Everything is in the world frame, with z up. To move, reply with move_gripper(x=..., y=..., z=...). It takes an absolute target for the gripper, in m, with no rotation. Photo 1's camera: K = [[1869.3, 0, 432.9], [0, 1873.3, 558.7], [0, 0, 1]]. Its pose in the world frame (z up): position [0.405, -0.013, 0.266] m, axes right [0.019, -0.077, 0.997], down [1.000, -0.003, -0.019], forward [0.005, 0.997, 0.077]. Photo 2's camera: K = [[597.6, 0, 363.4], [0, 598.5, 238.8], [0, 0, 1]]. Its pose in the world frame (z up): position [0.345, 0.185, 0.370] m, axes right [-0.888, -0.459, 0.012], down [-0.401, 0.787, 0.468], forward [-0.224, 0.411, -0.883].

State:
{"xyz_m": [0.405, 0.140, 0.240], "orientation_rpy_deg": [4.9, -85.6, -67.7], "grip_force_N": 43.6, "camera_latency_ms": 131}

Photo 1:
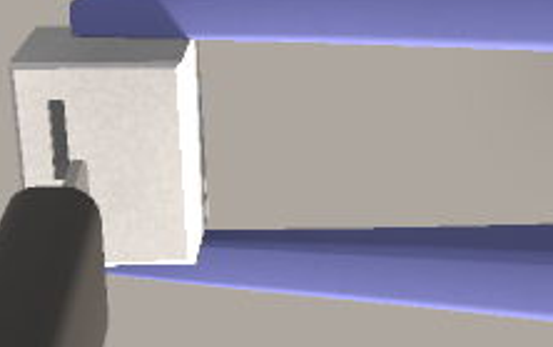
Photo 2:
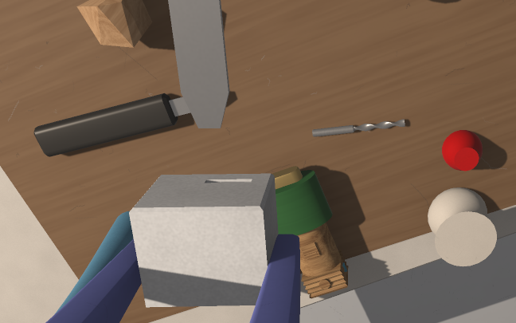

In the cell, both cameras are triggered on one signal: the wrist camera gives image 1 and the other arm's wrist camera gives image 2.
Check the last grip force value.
43.6 N
